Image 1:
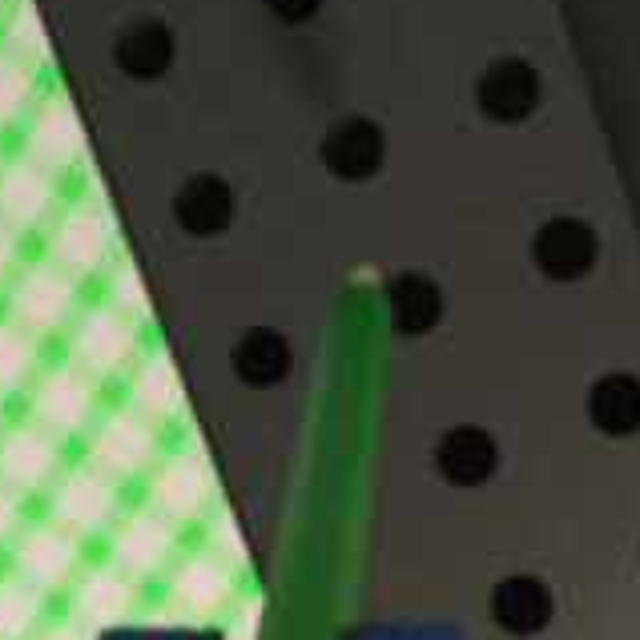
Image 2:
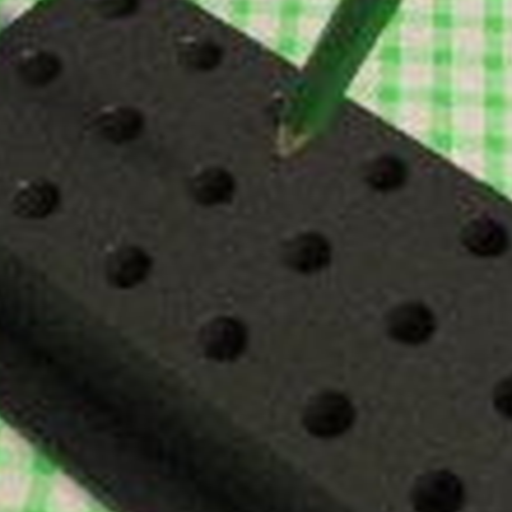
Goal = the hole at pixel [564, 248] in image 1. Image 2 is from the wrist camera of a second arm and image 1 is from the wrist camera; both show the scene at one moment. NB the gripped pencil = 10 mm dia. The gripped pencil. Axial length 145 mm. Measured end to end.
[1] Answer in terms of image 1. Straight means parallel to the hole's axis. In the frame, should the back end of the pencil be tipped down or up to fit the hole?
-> up
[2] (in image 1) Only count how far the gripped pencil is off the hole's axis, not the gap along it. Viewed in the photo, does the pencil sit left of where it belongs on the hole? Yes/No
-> Yes
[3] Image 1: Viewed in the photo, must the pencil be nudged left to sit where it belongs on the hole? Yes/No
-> No
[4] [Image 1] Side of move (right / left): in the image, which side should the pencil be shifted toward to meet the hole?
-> Right
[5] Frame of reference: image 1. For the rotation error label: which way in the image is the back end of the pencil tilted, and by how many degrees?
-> Right, 7°
